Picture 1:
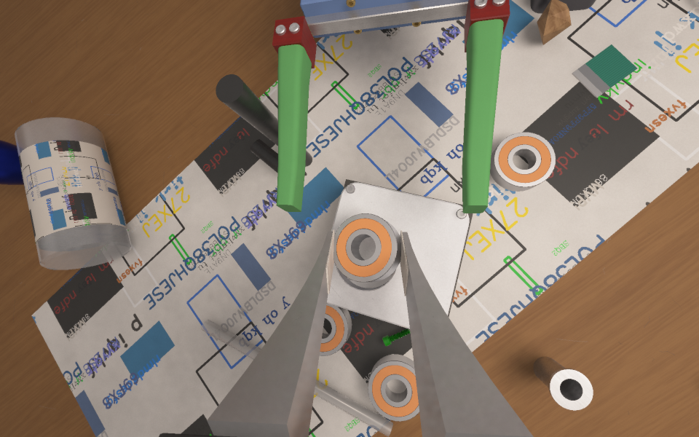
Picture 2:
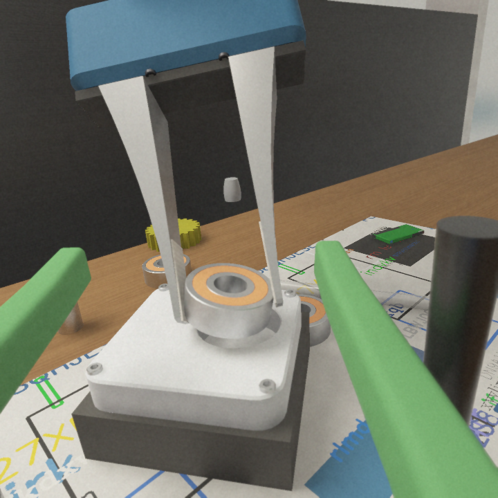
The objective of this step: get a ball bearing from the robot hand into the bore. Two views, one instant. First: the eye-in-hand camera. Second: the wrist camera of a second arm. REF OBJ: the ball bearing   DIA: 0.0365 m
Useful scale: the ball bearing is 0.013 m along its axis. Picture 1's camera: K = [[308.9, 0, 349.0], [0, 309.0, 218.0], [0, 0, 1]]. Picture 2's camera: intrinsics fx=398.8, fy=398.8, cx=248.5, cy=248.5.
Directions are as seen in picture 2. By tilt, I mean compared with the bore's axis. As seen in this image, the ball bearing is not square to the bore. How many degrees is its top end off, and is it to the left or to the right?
11 degrees, to the right
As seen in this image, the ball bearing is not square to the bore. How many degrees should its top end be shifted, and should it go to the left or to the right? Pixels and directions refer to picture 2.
11 degrees, to the left
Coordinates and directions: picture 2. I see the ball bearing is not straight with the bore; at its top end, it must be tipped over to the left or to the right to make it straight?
It must be tipped to the left.
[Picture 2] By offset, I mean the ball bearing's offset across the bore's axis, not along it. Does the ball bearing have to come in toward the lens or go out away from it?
out
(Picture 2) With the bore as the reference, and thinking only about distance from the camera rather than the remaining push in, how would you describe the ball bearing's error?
Closer to the camera than the target
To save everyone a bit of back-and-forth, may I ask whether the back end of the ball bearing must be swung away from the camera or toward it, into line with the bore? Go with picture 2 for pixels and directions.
Away
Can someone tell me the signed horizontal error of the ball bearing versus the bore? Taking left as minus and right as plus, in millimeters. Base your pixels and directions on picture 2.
-4 mm
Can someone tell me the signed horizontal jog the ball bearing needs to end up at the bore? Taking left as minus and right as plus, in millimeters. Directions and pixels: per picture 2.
+4 mm
